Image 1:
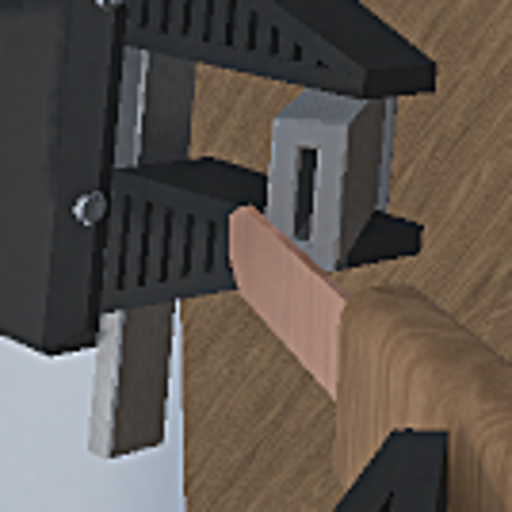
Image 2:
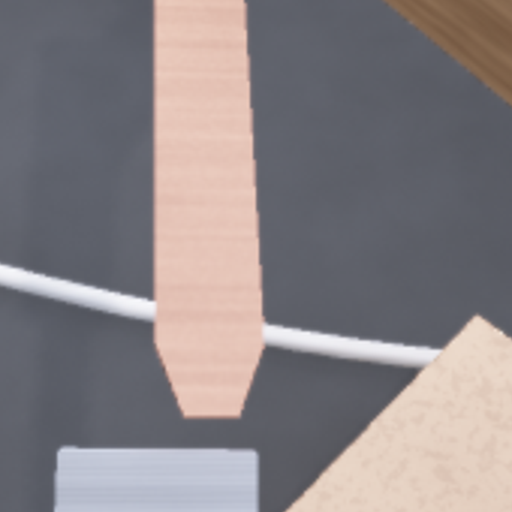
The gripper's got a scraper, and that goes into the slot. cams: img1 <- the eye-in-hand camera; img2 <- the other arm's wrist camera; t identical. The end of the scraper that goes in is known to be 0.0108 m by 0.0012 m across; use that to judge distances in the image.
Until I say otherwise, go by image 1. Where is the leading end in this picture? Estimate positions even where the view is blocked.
(231, 234)
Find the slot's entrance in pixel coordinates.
(304, 195)
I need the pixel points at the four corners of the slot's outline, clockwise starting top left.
(300, 149), (317, 150), (309, 241), (292, 240)
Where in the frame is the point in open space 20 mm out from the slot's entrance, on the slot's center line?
(274, 232)
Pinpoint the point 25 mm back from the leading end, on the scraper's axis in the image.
(278, 282)
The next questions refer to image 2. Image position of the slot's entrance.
(159, 451)
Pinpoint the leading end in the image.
(211, 416)
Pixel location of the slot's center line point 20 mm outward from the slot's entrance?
(163, 254)
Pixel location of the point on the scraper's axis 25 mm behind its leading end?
(205, 207)
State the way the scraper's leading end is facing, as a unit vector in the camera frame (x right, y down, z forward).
[0.03, 0.74, -0.67]
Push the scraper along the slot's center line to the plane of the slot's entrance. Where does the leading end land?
(211, 446)
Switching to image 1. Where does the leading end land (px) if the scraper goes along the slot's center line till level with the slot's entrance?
(236, 229)
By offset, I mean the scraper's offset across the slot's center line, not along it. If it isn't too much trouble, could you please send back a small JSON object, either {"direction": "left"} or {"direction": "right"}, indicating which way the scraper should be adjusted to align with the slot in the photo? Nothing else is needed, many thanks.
{"direction": "right"}
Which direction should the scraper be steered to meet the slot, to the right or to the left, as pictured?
It should be steered to the right.
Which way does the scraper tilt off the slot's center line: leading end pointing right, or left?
left
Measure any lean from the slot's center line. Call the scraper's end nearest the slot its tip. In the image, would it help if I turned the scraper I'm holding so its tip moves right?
Yes
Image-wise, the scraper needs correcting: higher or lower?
Higher
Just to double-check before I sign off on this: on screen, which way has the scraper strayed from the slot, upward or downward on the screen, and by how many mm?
Downward, 4.4 mm
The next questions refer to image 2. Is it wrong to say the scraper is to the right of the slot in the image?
No
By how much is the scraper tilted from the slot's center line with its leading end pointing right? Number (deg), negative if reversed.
1
